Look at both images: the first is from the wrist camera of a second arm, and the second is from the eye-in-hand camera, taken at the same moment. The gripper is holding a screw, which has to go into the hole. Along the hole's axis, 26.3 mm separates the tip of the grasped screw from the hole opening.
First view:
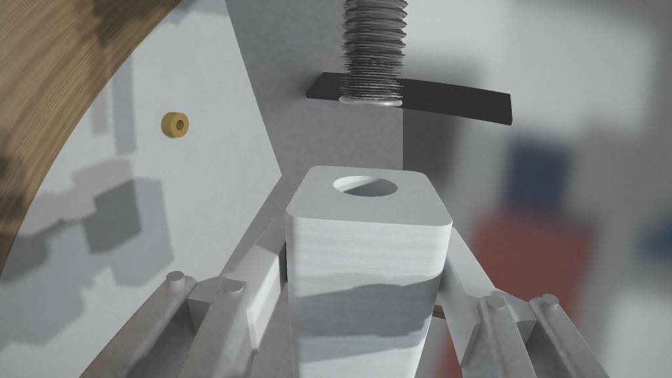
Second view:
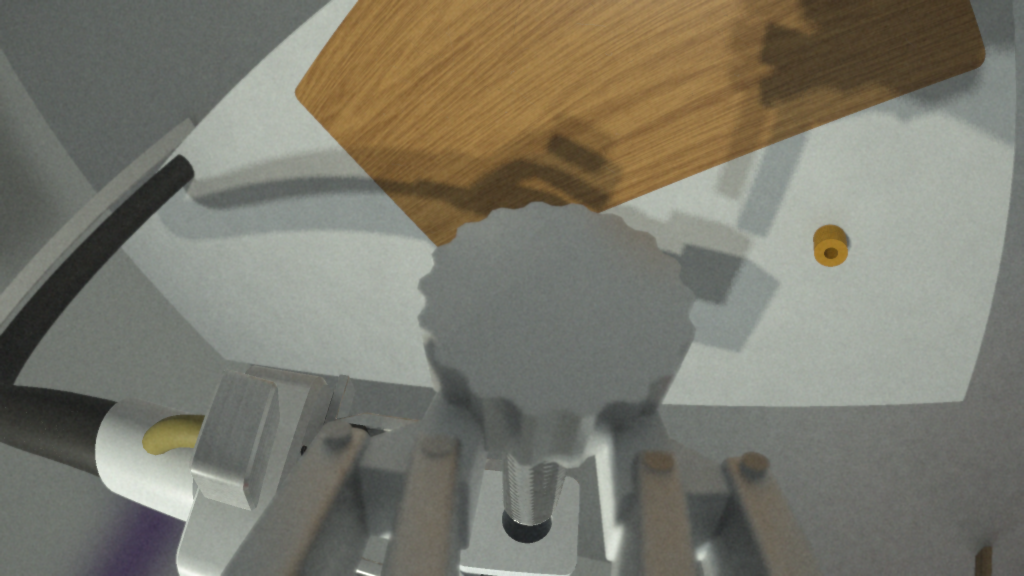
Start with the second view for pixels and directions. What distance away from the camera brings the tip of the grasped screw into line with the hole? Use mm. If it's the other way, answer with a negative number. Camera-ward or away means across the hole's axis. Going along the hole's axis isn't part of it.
0.0

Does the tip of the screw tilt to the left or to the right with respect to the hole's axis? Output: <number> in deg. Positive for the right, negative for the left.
0

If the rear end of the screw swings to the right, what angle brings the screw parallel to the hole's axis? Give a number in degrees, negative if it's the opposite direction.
0
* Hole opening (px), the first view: [365, 185]
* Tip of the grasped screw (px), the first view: [370, 103]
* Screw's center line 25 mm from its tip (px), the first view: [374, 22]
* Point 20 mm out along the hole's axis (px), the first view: [369, 123]
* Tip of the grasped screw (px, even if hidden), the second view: [530, 500]
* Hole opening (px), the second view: [527, 519]
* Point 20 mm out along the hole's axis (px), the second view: [529, 505]
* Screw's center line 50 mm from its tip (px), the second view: [537, 447]
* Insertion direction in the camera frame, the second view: [-0.01, 0.67, 0.74]
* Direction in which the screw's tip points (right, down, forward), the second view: [-0.01, 0.67, 0.74]
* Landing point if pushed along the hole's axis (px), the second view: [527, 519]
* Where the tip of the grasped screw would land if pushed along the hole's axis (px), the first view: [365, 185]

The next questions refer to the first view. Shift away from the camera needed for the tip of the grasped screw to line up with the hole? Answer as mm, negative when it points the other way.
0.0
